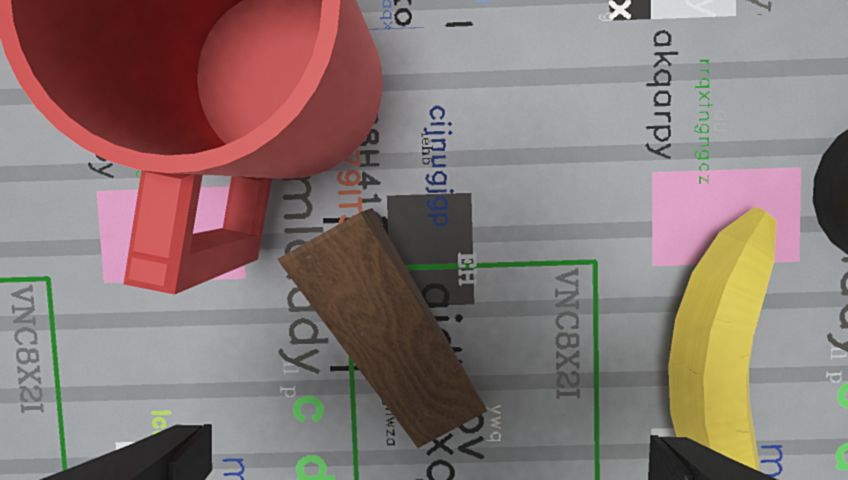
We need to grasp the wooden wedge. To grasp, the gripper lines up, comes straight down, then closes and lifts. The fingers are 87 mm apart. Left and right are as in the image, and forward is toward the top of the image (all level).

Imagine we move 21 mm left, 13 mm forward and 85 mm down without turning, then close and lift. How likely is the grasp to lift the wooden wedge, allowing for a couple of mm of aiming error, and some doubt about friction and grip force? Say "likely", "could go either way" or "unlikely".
unlikely

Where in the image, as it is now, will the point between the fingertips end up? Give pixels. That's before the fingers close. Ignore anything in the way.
(367, 306)
